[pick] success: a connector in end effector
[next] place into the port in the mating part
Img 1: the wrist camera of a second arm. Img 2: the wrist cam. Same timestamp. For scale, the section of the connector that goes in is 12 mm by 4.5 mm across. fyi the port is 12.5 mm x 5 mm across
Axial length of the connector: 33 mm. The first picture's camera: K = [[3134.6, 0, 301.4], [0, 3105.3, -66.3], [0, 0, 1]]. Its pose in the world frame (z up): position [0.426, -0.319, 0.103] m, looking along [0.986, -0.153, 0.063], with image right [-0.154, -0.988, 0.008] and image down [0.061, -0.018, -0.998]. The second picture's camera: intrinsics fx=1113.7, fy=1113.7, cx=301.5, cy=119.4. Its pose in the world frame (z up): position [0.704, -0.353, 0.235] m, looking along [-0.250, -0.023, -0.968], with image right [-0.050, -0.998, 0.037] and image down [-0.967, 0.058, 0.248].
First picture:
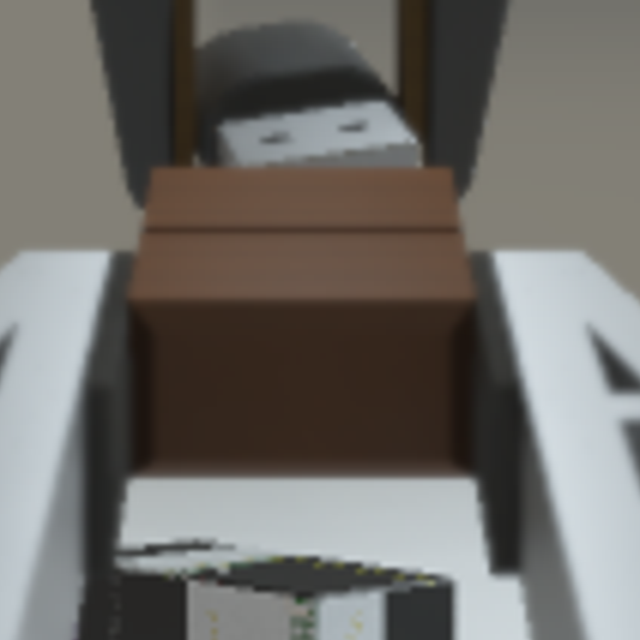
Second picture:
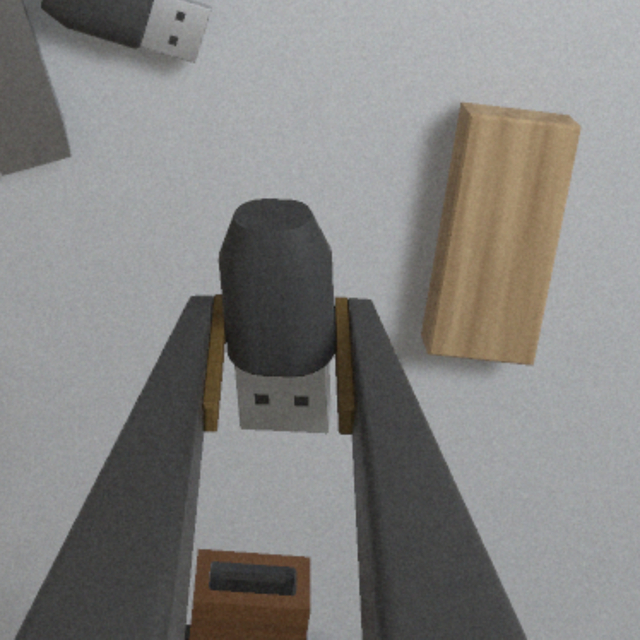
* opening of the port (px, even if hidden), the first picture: (301, 245)
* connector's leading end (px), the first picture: (332, 187)
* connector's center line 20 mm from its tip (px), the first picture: (287, 115)
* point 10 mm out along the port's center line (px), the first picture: (301, 201)
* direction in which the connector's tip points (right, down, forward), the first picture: [0.15, 0.18, -0.97]
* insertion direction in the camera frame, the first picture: [0.00, 0.17, -0.99]
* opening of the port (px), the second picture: (253, 578)
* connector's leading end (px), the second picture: (286, 420)
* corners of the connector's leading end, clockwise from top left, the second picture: (245, 407), (331, 411), (328, 434), (239, 430)
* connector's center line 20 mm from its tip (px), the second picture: (278, 302)
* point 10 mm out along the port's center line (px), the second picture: (259, 529)
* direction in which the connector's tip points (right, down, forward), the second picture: [0.04, 0.88, 0.47]
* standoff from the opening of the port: 27.0 mm
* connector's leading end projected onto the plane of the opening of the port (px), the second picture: (267, 559)
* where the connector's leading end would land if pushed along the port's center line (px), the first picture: (337, 305)
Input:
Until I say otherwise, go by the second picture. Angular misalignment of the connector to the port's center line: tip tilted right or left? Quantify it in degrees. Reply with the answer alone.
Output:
9° right
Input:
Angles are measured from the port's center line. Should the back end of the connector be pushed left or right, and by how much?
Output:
Right, 9°
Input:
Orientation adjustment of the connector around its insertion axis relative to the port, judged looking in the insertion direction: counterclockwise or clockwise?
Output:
counterclockwise
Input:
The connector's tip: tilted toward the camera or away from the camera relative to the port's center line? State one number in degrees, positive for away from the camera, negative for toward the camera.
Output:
1
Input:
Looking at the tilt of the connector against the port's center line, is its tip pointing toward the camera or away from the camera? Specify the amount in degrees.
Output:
1° away
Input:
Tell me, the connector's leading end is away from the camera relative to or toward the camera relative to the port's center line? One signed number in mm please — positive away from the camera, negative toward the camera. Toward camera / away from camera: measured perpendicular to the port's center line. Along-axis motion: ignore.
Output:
3.6
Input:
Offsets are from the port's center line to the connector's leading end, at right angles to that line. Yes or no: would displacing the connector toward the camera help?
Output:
Yes
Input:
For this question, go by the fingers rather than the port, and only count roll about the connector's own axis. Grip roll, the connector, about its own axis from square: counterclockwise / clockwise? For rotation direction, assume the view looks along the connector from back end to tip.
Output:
clockwise
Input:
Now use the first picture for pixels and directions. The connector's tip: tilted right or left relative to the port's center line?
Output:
right
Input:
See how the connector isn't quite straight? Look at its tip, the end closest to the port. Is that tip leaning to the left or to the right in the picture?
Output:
Right
